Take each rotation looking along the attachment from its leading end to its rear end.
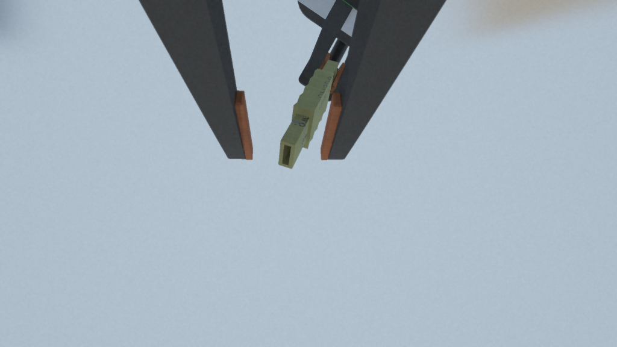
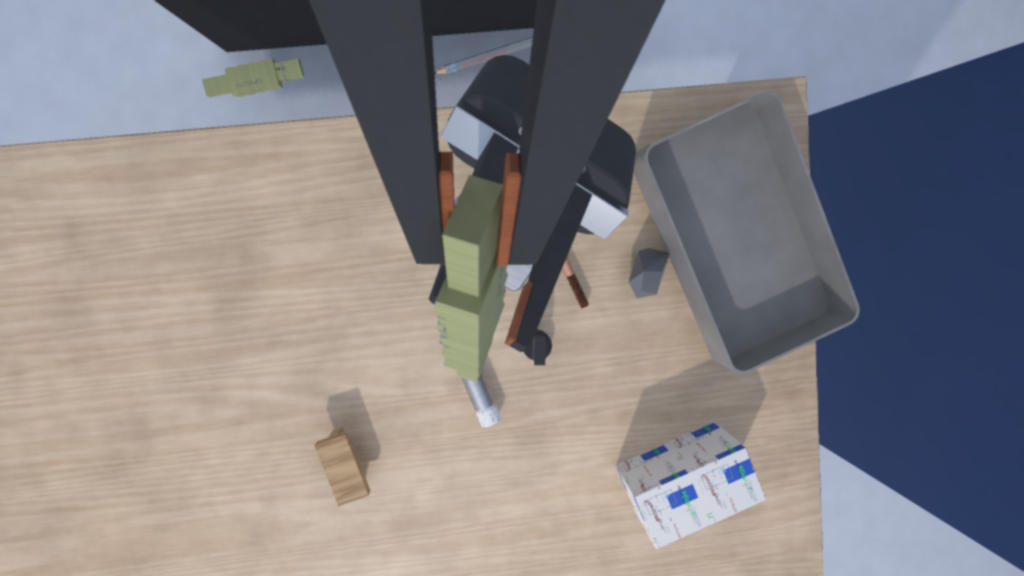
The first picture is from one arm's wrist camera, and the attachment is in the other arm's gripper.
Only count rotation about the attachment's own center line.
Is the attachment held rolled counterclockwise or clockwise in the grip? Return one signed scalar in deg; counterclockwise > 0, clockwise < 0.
20
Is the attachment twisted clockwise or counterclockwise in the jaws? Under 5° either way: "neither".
Counterclockwise
